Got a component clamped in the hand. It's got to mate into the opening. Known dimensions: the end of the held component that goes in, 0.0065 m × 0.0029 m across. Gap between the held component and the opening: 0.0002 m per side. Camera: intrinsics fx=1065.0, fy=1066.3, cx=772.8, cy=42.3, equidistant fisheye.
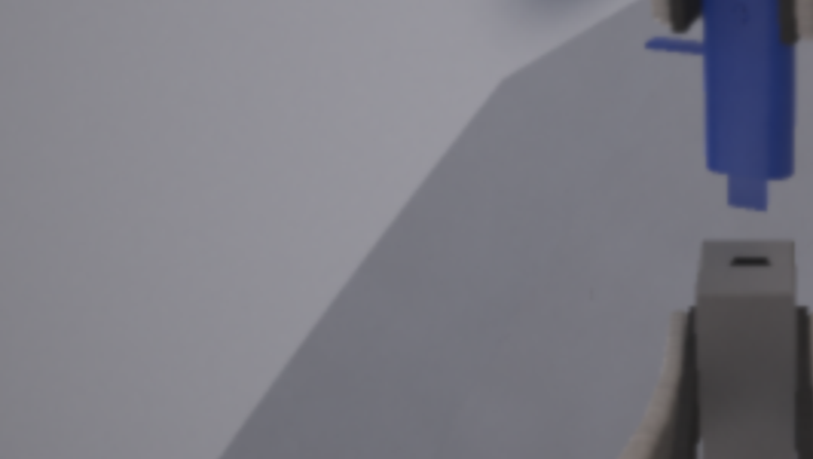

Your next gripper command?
Turn the component 19° anticlockwise, as seen from its back end. Then slide it straight in.
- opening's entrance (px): (750, 261)
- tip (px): (750, 205)
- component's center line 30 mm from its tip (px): (748, 19)
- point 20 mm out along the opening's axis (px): (749, 146)
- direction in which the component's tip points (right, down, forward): [0.00, 0.95, 0.30]
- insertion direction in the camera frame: [0.00, 0.95, 0.30]
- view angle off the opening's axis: 61°
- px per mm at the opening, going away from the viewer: 3.0
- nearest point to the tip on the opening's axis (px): (750, 204)
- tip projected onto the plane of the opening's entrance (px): (750, 262)
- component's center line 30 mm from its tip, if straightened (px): (748, 19)
